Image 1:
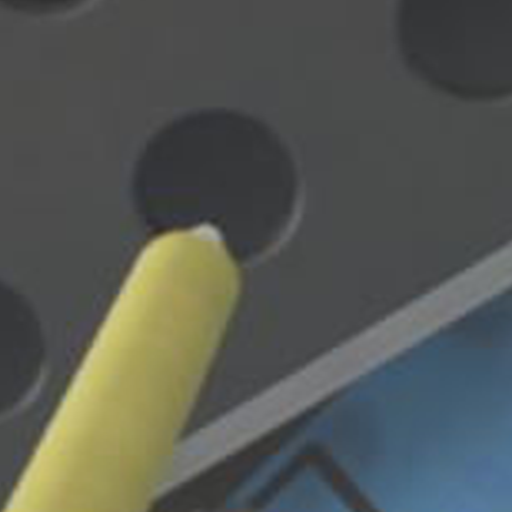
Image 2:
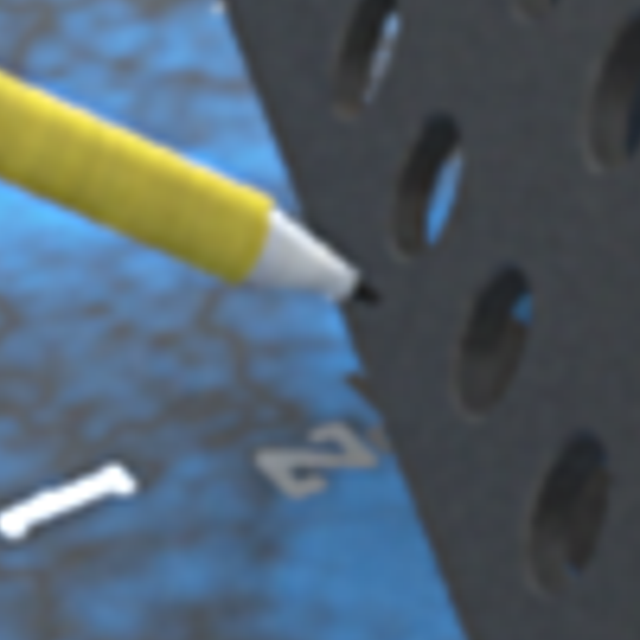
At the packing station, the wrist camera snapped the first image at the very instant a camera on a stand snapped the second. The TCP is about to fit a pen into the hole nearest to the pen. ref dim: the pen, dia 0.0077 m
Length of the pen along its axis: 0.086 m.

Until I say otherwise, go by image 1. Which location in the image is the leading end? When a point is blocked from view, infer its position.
(213, 227)

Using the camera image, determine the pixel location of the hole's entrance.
(217, 191)

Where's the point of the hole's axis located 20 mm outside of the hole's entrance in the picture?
(208, 279)

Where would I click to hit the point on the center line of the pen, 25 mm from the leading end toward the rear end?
(156, 347)

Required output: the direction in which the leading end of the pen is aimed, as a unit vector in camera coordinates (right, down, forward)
[0.21, -0.35, 0.91]

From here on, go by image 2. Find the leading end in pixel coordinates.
(380, 300)

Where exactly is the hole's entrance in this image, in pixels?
(489, 340)

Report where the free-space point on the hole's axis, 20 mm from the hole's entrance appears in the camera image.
(277, 272)

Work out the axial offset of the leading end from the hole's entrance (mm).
11

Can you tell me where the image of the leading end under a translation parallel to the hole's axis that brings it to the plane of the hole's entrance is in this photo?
(494, 337)

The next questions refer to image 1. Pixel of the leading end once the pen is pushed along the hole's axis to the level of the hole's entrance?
(218, 181)

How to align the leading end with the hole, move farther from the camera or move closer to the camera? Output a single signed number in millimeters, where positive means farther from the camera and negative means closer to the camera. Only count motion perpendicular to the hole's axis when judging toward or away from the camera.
+1

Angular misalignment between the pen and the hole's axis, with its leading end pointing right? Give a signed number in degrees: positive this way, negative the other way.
+7

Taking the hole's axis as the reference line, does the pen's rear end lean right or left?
left

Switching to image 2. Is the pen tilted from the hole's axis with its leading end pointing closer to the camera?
yes

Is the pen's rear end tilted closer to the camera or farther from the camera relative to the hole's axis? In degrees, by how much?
3° farther
